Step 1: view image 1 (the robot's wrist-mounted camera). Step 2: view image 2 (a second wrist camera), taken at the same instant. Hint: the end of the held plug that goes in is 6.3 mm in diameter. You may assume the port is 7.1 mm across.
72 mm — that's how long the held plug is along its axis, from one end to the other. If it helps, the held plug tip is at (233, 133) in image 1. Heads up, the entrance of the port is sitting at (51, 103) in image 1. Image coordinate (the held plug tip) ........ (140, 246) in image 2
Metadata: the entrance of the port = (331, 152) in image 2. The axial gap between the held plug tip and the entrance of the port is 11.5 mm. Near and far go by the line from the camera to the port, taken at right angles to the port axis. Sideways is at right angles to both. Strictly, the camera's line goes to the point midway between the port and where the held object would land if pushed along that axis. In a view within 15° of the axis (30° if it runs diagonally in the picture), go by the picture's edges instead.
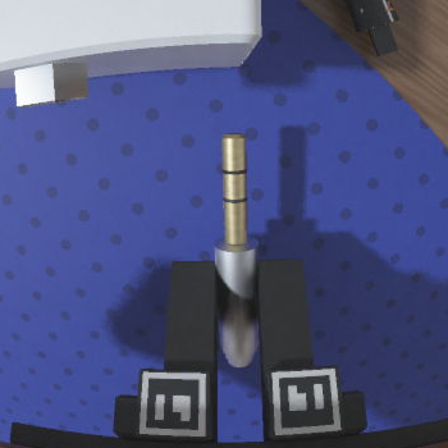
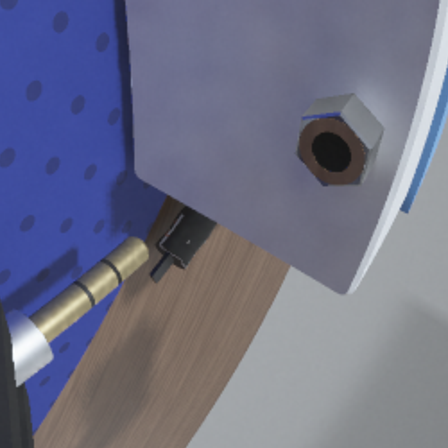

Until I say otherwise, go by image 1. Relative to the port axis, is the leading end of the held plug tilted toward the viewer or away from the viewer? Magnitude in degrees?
0°
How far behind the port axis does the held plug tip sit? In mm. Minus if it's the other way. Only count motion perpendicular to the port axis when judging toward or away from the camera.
24.3
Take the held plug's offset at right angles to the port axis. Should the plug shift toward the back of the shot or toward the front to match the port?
Toward the front
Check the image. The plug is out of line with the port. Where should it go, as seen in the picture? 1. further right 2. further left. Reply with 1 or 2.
2
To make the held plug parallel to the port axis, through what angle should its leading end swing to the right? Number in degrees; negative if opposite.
0
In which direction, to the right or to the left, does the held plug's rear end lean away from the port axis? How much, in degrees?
0°
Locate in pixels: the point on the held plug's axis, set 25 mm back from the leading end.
(236, 226)
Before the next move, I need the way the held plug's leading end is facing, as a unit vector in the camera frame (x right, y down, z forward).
[-0.02, -0.93, -0.36]
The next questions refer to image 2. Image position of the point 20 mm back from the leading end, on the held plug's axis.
(70, 304)
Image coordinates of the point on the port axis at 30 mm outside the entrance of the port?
(231, 277)
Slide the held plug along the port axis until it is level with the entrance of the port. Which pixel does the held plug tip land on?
(173, 215)
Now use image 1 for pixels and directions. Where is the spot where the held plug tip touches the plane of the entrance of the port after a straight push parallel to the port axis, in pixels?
(232, 88)
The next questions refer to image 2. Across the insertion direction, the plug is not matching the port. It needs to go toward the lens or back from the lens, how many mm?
Toward the lens, 43.2 mm.
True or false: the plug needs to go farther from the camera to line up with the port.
False
